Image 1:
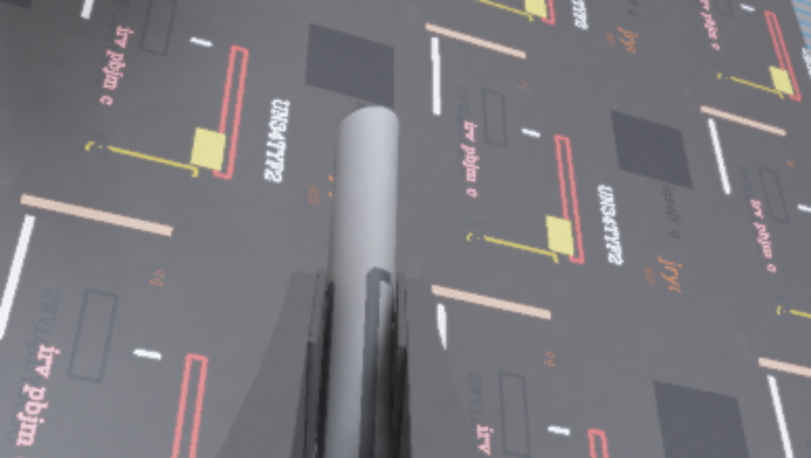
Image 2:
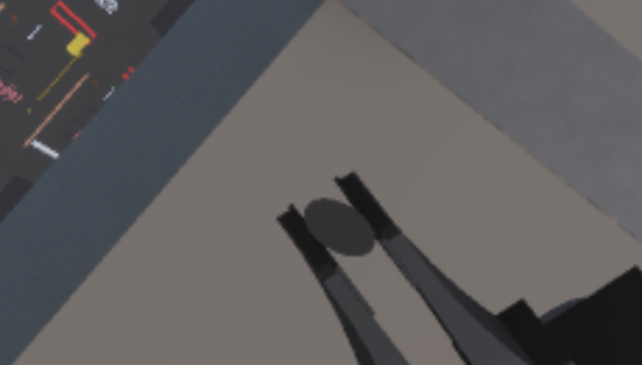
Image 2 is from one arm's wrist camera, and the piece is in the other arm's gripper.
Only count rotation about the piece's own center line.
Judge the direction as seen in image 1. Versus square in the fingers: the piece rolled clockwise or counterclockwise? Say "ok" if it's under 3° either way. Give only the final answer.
clockwise

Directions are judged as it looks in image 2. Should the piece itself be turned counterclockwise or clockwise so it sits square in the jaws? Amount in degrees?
clockwise, 20.7°

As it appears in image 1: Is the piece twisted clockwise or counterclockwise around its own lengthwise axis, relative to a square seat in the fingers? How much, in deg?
clockwise, 20.7°

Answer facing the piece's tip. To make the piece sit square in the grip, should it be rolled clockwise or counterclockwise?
clockwise
